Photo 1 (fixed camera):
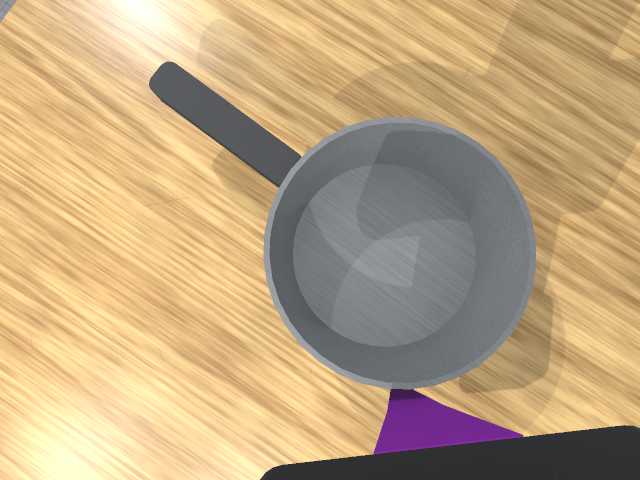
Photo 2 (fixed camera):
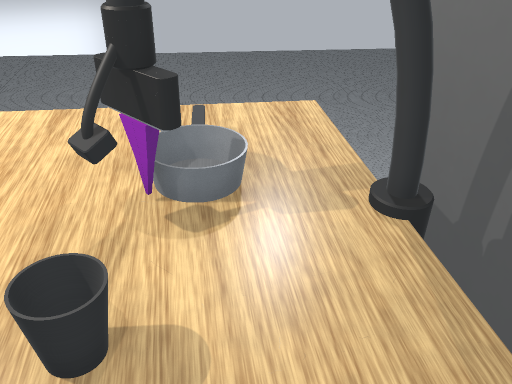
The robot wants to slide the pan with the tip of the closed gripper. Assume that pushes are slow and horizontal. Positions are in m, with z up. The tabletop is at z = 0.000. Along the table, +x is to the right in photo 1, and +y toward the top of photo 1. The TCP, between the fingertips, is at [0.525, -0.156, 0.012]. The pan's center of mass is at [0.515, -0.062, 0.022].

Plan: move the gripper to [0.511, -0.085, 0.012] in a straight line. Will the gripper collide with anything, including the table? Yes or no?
Yes
